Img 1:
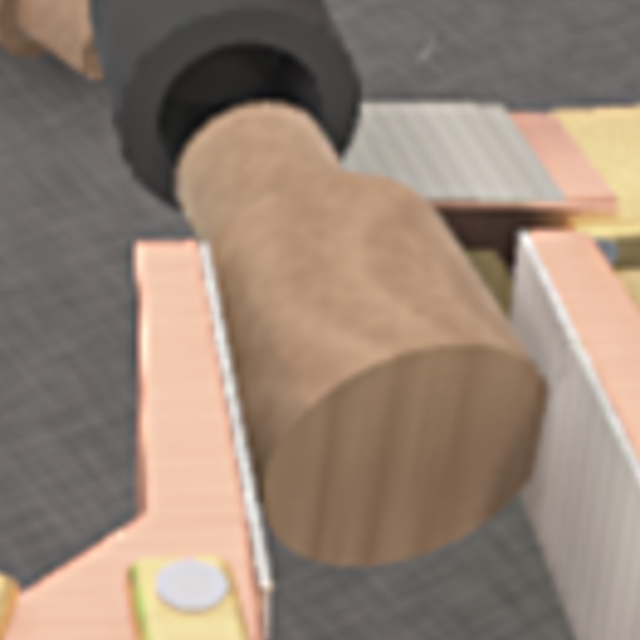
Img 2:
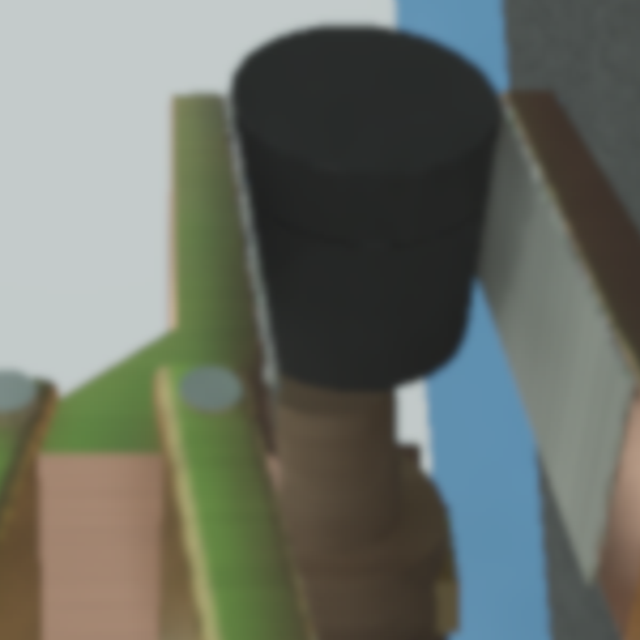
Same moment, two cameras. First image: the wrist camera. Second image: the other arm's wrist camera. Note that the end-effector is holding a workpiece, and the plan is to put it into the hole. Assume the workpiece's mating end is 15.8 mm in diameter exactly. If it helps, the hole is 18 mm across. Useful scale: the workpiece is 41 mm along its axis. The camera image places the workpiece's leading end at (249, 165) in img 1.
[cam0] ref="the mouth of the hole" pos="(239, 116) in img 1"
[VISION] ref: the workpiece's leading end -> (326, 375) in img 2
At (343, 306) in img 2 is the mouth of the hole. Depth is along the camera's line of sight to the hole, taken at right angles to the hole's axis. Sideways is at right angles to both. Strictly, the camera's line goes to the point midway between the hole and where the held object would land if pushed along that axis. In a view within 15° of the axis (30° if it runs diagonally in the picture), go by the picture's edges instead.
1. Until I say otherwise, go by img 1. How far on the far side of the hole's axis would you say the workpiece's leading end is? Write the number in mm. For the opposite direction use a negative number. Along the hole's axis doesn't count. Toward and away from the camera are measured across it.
-1.4
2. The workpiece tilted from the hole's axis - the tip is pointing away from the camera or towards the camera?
Towards
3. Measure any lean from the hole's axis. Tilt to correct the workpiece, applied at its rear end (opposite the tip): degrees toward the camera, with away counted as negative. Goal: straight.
9°
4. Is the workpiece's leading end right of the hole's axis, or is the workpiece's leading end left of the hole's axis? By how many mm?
0.8 mm left
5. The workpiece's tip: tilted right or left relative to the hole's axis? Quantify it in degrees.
6 deg left
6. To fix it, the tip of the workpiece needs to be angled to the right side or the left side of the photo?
It needs to be angled to the right side.
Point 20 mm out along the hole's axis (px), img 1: (277, 220)
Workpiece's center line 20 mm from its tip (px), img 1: (320, 295)
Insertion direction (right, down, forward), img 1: [-0.07, -0.51, 0.86]
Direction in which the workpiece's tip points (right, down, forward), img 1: [-0.22, -0.58, 0.78]
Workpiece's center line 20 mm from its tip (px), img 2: (333, 518)
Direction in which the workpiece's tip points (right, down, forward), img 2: [-0.10, -0.93, -0.36]
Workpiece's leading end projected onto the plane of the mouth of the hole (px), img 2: (333, 298)
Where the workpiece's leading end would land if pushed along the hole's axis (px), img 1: (229, 108)
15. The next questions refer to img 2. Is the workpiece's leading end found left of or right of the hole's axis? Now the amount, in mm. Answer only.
1.1 mm left
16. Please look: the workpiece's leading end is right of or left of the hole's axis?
Left
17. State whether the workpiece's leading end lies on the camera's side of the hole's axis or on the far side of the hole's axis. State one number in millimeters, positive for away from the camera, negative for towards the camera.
1.1
